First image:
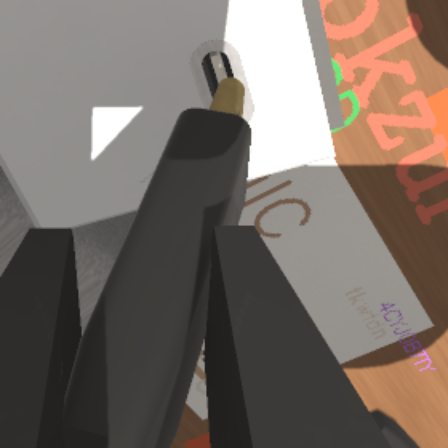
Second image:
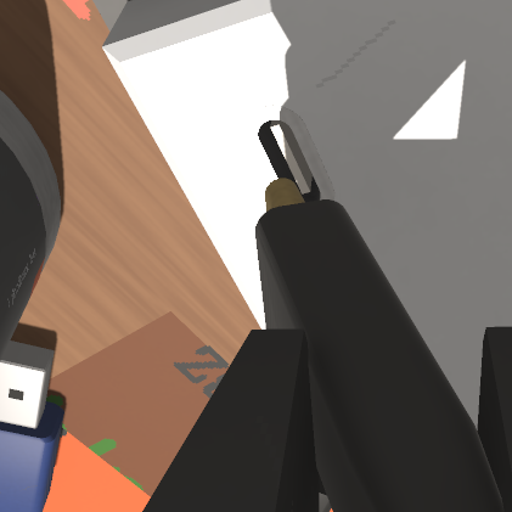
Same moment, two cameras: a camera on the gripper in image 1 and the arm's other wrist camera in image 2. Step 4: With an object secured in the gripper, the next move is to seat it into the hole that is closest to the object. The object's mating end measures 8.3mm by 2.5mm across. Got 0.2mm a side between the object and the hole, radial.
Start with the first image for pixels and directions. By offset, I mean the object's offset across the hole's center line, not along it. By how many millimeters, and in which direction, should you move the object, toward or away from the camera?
1 mm away from the camera

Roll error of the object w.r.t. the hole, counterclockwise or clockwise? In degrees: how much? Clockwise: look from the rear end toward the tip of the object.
19 deg clockwise

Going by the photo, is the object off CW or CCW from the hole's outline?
It's off 19° CW.

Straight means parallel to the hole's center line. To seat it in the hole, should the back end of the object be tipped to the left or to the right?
right

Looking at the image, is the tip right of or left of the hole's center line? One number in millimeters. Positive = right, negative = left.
0

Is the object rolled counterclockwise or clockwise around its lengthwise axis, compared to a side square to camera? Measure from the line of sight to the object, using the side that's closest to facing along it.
counterclockwise

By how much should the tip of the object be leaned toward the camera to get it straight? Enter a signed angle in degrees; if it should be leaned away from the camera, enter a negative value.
-2°

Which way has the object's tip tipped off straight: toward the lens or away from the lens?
Toward the lens, by 2°.
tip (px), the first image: [230, 112]
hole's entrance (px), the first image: [223, 87]
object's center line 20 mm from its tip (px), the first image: [175, 263]
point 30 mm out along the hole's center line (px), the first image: [259, 291]
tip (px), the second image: [284, 226]
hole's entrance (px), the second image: [290, 165]
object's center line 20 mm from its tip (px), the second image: [353, 375]
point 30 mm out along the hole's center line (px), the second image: [248, 432]
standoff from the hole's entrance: 7 mm
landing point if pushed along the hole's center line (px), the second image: [291, 178]
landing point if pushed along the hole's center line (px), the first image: [223, 76]

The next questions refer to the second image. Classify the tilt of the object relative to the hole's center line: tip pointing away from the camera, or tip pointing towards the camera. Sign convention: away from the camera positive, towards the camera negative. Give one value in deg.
9

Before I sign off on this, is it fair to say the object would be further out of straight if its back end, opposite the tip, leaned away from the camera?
No

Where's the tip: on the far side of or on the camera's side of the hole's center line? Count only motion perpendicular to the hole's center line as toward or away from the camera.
far side

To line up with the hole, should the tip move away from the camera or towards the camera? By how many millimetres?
1 mm towards
